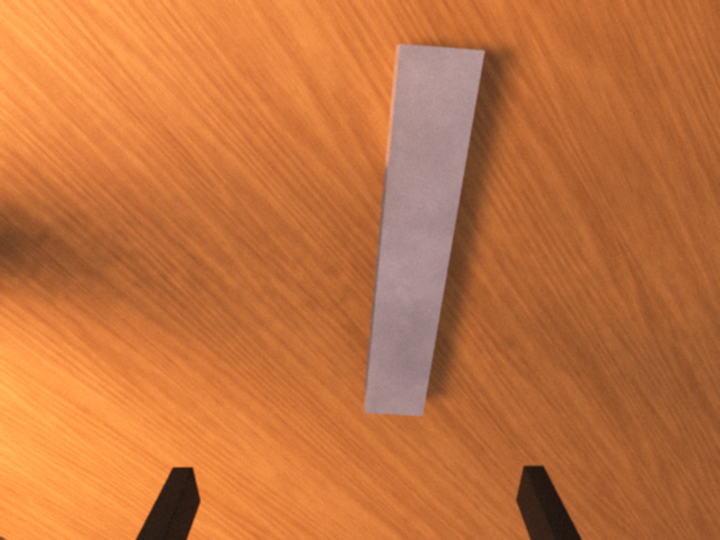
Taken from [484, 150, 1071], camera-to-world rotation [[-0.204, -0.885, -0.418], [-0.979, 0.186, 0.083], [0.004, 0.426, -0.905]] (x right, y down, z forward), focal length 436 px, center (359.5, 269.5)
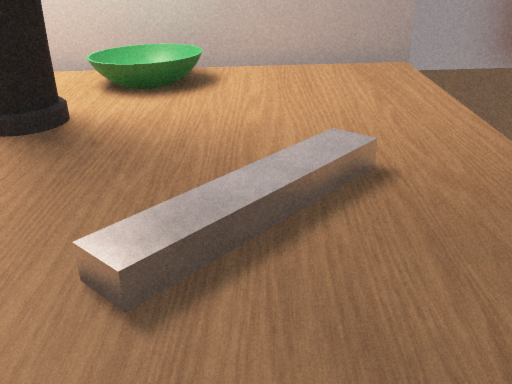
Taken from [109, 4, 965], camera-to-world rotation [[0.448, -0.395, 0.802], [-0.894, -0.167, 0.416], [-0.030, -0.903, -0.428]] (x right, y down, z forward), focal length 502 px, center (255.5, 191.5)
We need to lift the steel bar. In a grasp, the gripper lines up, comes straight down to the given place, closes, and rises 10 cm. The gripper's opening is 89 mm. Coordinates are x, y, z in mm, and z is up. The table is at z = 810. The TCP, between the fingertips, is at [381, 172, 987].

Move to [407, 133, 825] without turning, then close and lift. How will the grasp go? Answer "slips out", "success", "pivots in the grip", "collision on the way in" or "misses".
pivots in the grip

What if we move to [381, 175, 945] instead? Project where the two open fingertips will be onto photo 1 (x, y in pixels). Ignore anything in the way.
[227, 384] and [471, 384]

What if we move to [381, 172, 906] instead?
[258, 325] and [458, 325]

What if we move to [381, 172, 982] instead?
[204, 466] and [512, 465]

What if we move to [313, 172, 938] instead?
[289, 490] and [489, 490]

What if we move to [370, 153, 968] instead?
[285, 447] and [558, 446]

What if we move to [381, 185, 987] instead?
[151, 491] and [470, 490]
